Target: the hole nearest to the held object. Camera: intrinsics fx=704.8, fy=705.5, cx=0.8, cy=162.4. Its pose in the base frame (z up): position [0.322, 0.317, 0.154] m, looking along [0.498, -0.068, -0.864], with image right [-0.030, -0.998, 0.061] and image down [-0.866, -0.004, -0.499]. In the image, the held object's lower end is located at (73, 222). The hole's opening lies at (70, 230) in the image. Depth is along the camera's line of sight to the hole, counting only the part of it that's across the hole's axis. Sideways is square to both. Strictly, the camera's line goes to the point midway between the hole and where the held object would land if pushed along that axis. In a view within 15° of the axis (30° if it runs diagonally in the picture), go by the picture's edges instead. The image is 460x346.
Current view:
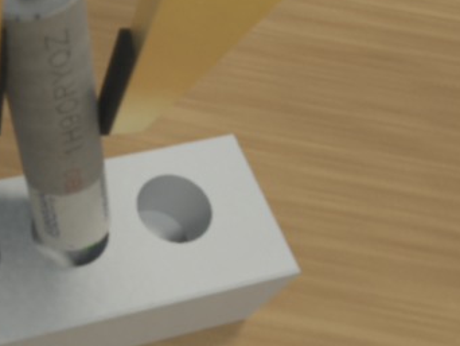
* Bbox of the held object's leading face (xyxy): [36, 194, 111, 251]
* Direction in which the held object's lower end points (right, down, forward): [0.18, 0.71, 0.68]
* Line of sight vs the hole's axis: 26°
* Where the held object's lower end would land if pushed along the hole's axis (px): (70, 231)
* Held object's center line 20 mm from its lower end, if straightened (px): (91, 170)
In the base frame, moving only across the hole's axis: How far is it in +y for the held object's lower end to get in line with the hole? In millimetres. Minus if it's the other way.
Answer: 0.0
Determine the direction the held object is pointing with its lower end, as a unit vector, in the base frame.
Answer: [-0.29, -0.23, -0.93]
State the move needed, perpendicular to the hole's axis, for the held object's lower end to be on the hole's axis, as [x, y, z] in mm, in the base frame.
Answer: [0.2, 0.0, 0.0]
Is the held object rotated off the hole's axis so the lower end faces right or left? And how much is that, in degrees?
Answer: Right, 19°
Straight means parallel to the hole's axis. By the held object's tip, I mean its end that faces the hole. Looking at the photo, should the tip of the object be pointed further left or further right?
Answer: It should be pointed further left.
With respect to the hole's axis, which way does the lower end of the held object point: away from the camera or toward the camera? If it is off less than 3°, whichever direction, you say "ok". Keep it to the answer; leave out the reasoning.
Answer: Toward
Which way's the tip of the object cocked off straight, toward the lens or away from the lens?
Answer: Toward
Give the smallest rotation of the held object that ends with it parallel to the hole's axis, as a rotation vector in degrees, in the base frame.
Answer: [14, -17, 0]
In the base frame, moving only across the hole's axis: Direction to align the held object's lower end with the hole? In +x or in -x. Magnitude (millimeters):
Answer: +x, 0.2 mm
